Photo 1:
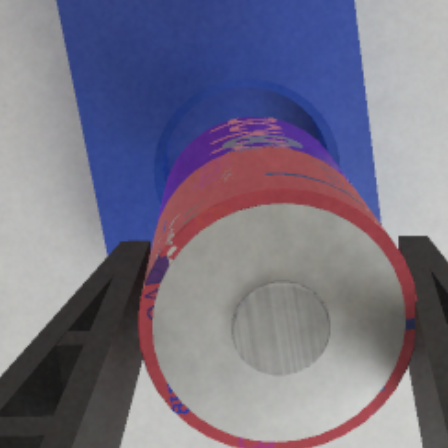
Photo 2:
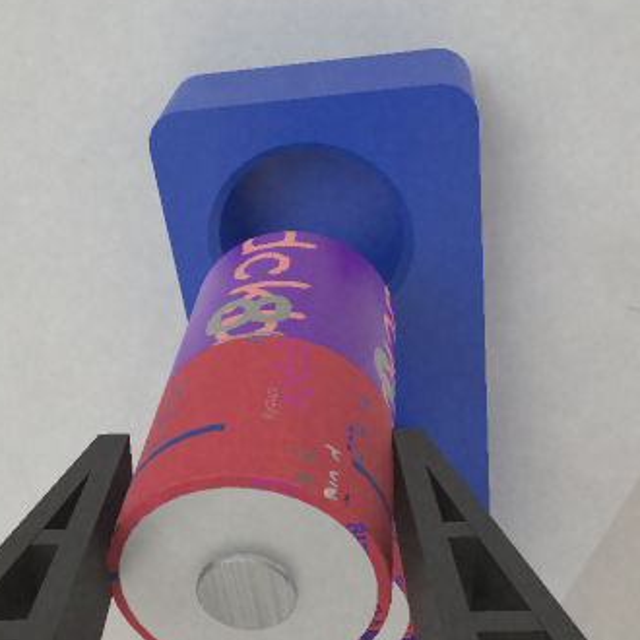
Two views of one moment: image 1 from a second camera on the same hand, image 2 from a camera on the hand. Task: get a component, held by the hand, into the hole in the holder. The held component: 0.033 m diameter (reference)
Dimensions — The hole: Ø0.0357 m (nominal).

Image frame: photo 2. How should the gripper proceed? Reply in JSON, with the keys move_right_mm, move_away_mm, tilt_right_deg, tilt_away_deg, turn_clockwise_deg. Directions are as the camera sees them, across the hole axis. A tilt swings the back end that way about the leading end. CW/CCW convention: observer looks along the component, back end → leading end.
{"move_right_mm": 0.0, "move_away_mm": 0.3, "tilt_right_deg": 0, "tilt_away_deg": 0, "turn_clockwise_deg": 0}
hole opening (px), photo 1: (248, 172)
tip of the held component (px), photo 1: (255, 206)
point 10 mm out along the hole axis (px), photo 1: (250, 181)
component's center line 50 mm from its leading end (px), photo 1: (274, 296)
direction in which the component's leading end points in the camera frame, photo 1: [-0.11, -0.24, 0.97]
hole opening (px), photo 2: (309, 243)
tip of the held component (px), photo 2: (295, 322)
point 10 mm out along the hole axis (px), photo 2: (305, 267)
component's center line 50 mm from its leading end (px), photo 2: (259, 524)
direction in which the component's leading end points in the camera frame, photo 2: [0.09, -0.57, 0.82]
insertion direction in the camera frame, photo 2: [0.09, -0.57, 0.82]
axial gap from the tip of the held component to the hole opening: 31.0 mm
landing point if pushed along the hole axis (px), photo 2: (310, 241)
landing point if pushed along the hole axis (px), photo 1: (248, 173)
